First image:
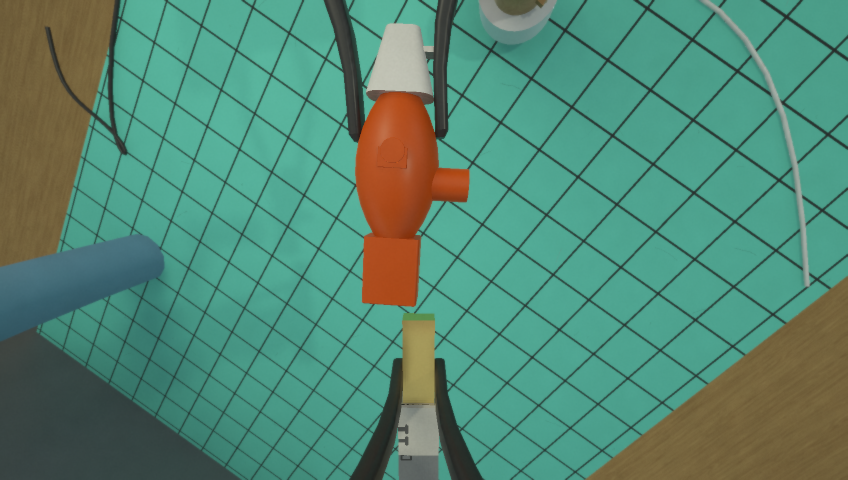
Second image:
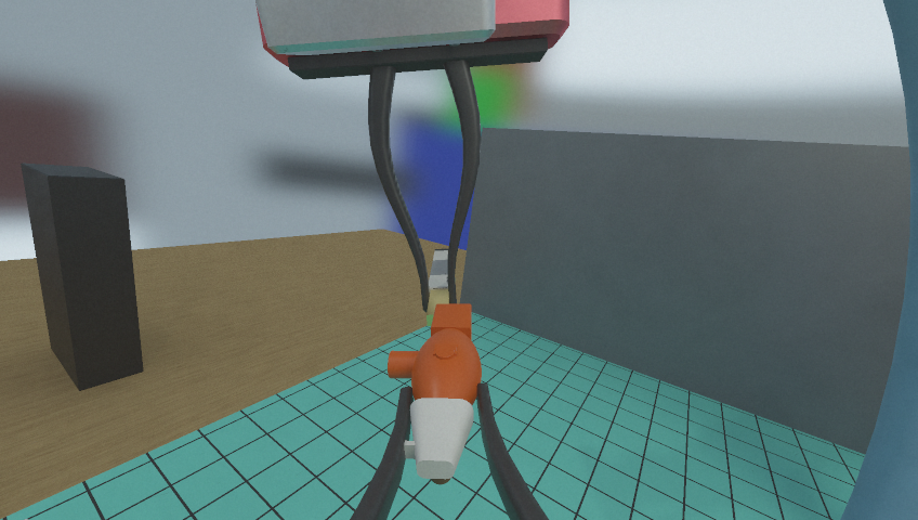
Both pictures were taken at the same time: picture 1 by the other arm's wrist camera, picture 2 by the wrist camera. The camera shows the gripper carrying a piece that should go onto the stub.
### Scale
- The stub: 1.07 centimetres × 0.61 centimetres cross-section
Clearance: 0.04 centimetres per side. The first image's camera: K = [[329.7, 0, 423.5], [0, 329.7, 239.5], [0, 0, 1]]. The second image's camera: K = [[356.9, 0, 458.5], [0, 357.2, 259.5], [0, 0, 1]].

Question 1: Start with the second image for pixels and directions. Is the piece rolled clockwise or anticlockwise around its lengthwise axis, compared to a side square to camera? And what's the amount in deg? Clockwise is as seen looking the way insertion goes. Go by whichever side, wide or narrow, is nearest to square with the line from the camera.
anticlockwise, 8 deg
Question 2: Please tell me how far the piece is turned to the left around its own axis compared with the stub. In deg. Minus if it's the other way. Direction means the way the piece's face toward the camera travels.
-2
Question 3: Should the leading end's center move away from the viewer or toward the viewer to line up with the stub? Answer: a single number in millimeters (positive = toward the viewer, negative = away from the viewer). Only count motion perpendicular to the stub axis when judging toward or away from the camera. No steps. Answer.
-8
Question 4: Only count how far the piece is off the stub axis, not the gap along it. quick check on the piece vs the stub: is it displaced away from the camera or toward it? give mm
toward the camera, 8 mm
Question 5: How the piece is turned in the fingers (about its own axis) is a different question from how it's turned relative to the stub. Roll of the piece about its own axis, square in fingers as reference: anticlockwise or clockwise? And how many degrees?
0 deg
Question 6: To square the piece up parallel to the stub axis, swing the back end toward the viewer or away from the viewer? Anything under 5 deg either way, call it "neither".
neither
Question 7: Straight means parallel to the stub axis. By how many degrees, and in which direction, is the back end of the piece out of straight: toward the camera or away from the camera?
3°, away from the camera
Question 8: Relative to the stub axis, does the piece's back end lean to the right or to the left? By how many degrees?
left, 3 deg
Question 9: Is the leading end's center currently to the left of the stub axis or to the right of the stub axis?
right
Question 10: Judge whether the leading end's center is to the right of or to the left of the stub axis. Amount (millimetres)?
right, 7 mm
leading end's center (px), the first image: [391, 299]
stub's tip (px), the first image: [418, 316]
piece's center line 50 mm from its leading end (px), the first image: [398, 133]
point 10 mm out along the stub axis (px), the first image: [418, 288]
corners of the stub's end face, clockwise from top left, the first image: [403, 313], [434, 313], [434, 320], [402, 320]
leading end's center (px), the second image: [453, 314]
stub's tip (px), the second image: [437, 320]
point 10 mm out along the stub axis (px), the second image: [436, 330]
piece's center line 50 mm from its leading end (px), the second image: [444, 392]
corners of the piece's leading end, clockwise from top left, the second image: [435, 303], [471, 303], [471, 325], [437, 325]
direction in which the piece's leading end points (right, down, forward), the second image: [0.05, -0.36, 0.93]
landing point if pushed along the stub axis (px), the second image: [454, 306]
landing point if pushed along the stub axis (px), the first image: [391, 325]
